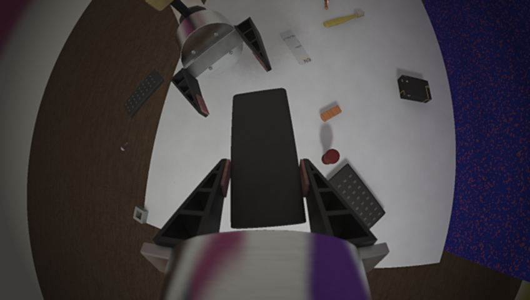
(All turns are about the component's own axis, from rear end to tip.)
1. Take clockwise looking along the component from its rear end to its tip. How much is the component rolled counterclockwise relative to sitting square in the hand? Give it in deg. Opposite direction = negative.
8
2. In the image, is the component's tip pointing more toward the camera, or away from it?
away
